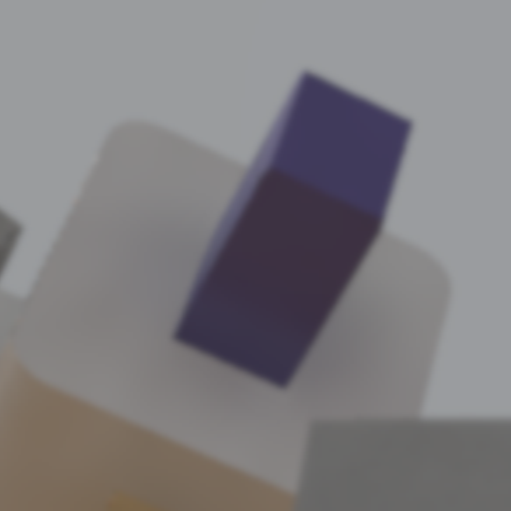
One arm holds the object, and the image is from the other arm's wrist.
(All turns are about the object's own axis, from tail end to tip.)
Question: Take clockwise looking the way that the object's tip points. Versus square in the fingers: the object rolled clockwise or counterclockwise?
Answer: Clockwise
